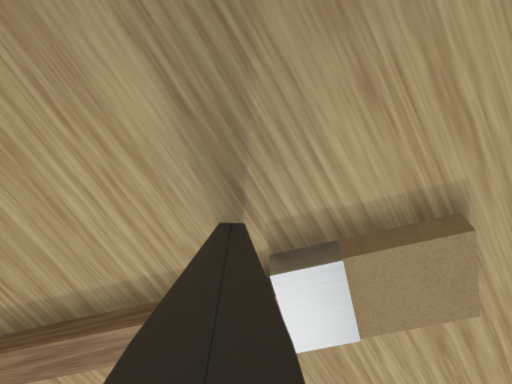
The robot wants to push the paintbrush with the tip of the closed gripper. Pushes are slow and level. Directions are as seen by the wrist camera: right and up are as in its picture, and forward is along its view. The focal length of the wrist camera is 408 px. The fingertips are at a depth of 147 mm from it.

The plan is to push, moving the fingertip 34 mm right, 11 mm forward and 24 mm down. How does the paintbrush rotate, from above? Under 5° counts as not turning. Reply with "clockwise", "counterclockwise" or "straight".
clockwise

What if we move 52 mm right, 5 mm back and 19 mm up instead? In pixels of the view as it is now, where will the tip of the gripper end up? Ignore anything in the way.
(380, 183)

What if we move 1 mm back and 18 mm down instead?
(232, 285)
